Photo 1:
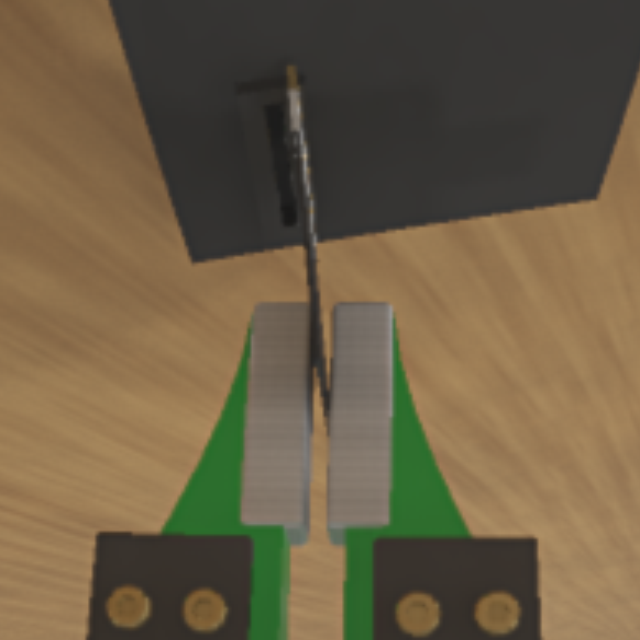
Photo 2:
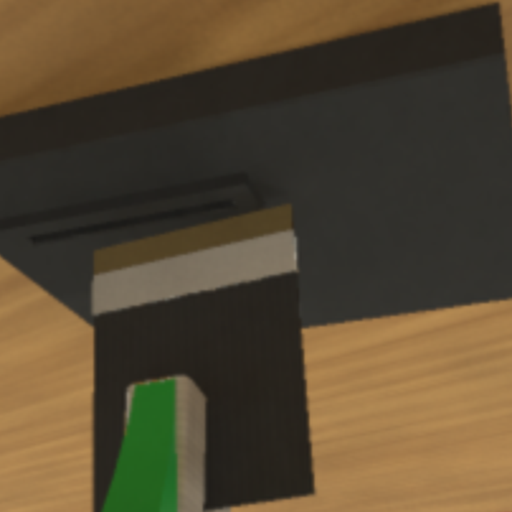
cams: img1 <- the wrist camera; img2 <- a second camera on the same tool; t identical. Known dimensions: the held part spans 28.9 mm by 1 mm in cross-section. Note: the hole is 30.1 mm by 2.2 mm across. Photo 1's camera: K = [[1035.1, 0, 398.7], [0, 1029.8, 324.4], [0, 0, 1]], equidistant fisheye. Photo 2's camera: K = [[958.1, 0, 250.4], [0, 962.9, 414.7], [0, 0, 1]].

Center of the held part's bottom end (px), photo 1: (300, 141)
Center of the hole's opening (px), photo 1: (282, 171)
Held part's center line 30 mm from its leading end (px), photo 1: (319, 341)
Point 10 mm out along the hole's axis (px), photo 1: (292, 232)
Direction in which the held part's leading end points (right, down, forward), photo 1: [-0.12, -0.87, 0.48]
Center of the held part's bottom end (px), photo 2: (190, 229)
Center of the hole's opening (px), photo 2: (128, 223)
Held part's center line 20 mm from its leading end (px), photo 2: (194, 363)
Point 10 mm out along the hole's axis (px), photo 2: (127, 291)
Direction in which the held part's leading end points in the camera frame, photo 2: [-0.05, -0.93, 0.37]
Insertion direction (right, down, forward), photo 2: [-0.02, -0.96, 0.29]
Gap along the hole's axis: 1 mm
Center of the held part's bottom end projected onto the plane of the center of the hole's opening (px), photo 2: (189, 223)
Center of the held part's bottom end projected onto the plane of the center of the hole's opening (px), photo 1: (299, 135)
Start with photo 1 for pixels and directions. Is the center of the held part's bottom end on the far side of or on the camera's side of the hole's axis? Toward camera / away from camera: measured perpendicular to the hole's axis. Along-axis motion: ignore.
Camera's side
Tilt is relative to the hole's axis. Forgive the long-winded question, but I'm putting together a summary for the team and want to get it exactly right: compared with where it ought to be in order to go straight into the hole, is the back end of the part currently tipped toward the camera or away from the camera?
Toward
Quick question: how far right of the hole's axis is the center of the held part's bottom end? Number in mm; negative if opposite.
+3
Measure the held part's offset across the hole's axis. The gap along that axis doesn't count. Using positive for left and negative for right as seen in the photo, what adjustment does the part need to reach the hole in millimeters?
+3 mm
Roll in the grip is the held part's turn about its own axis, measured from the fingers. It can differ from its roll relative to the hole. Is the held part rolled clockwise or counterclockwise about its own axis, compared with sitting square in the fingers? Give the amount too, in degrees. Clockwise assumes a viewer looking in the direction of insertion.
0 degrees
